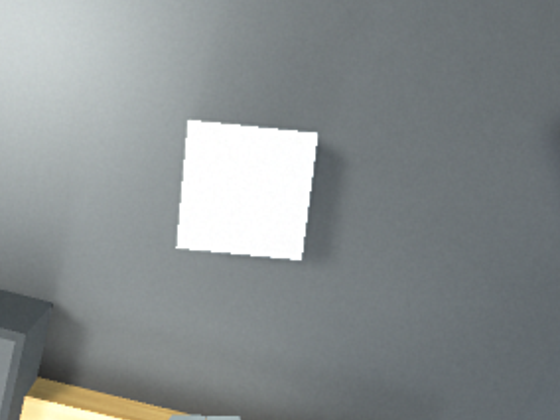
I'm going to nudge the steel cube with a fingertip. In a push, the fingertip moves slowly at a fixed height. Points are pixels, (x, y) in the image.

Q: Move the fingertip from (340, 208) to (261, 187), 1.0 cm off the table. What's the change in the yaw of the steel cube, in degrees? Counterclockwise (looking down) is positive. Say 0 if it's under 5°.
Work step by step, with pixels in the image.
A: In the image, it goes mostly left.
The center of mass is at (242, 185).
The push's line passes through the center of mass.
Pushing left, through the center of mass, slides it with almost no turn.
Answer: 0
